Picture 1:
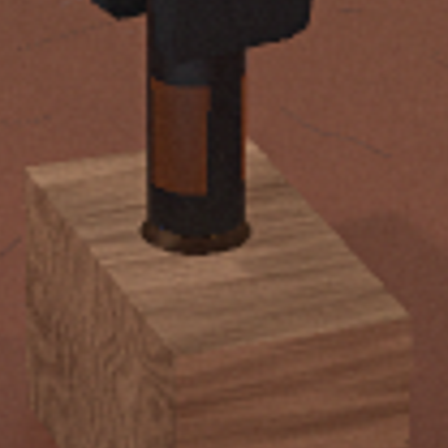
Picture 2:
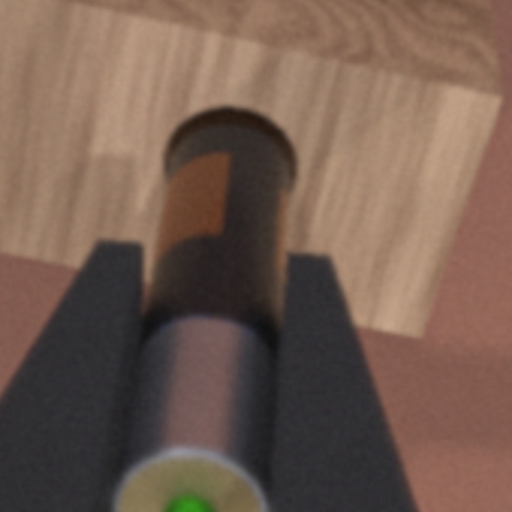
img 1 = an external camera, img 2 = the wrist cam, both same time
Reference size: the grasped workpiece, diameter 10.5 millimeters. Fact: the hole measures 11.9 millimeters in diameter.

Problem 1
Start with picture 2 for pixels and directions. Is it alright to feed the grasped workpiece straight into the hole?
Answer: Yes. It's lined up and straight, so push it straight in.
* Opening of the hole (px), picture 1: (196, 230)
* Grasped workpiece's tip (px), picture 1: (196, 217)
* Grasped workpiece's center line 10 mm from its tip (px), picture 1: (196, 132)
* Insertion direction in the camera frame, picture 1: [-0.03, 0.88, 0.48]
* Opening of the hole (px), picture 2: (230, 166)
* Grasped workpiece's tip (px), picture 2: (229, 176)
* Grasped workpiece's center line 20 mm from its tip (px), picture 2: (214, 307)
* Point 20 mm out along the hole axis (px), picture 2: (215, 297)
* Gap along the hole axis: 1.6 mm
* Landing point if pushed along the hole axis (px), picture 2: (230, 167)
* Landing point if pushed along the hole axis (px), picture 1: (196, 230)
